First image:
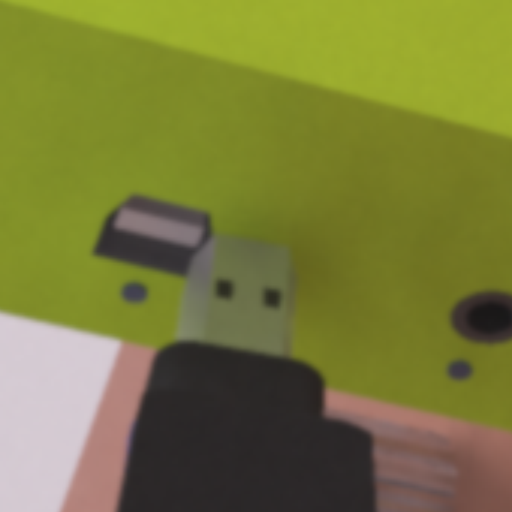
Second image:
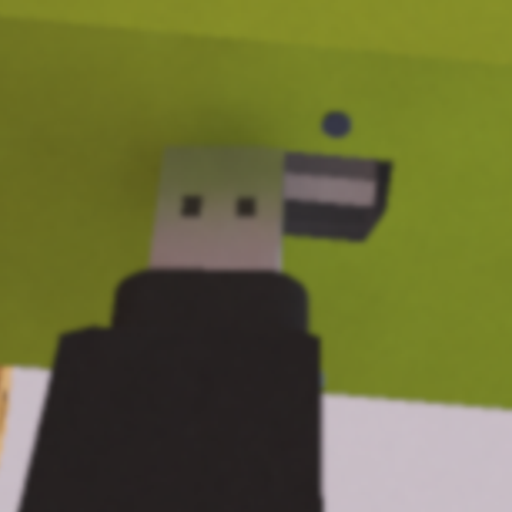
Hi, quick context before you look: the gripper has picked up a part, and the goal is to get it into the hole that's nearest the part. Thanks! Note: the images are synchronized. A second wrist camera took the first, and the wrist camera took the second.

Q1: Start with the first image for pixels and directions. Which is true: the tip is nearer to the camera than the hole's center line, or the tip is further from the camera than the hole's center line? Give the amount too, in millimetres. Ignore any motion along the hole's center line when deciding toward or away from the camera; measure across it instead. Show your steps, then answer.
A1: The first image: tip at (242, 272), hole at (157, 235)
The second image: tip at (226, 183), hole at (327, 197)
Let g be the gap along the axis, d the offset away from the first image's camera, and s the offset to the right in the first image
s ≈ 6.6 mm
In the first image it looks 1.9 mm out along the axis: 0.75 g + 0.67 d - 0.02 s = 1.9
In the second image it looks -0.6 mm out along the axis: 0.66 g - 0.74 d + 0.12 s = -0.6
Solving: g = 0.6 mm, d = 2.4 mm
Answer: Further, 2.4 mm
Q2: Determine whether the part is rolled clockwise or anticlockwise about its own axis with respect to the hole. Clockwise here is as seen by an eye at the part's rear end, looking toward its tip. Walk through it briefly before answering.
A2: Across its tip, its midline runs from (190, 262) to (294, 281)
Matched to the hole, that would run from (192, 258) to (293, 285)
So it's rolled about 5° anticlockwise
Answer: Anticlockwise
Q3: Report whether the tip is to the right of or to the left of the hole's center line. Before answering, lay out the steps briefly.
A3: Tip at (242, 272), hole at (157, 235)
Gap along the axis ≈ 0.6 mm
Pushed straight in, it lands at (243, 265)
Its miss has a component of 88.5 px to the right
Scale that way ≈ 13.36 px/mm
Offset = 88.5 / 13.36 = 6.6 mm
Answer: Right
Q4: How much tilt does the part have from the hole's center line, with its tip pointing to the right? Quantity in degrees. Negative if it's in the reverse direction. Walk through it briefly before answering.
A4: Tip at (242, 272)
10 mm back along its center line: (233, 373)
If it were straight, that would be at (233, 379)
The difference has a component of 0.6 px to the left
At about 14.08 px/mm, that's 0.6 / 14.08 = 0.0 mm
Its rear end leans asin(0.0 / 10) = 0° that way
Answer: 0
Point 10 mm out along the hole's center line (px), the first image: (142, 342)
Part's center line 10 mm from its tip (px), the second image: (216, 296)
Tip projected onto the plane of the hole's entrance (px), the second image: (227, 177)
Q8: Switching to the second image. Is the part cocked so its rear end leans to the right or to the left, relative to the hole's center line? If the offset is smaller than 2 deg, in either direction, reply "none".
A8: none
